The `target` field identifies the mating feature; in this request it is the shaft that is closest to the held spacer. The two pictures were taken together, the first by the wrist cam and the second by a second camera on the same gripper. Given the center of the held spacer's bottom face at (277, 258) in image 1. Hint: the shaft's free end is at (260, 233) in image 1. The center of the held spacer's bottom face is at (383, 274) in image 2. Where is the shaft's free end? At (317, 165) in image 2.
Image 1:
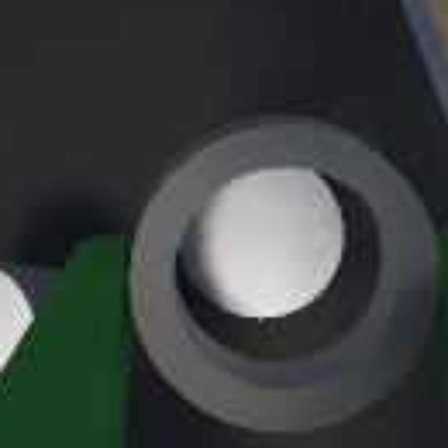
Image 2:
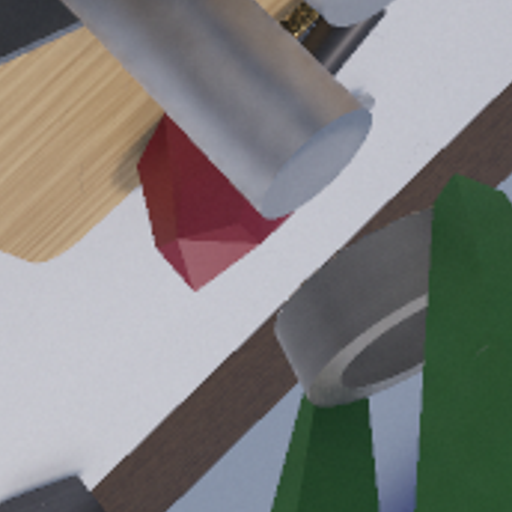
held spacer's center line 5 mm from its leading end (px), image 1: (282, 269)
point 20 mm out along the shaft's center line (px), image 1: (257, 223)
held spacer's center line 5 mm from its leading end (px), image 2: (404, 309)
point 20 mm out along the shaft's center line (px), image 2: (428, 277)
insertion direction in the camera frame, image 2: [-0.68, -0.67, 0.31]
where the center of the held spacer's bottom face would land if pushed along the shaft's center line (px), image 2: (295, 182)
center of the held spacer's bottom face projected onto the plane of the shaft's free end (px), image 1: (278, 263)
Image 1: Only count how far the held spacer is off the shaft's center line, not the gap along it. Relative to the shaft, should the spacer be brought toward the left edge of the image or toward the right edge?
It should be brought toward the left edge.
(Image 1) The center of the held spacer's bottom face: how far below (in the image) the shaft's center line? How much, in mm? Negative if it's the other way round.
3.3
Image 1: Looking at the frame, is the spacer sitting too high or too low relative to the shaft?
Too low
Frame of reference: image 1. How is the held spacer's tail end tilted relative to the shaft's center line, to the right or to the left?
right
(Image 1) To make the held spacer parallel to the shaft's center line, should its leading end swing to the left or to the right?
right
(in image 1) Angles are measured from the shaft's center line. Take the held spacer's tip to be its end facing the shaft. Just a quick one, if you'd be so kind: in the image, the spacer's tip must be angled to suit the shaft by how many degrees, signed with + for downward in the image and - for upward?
+14°
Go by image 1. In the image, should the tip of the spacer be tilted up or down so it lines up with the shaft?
down
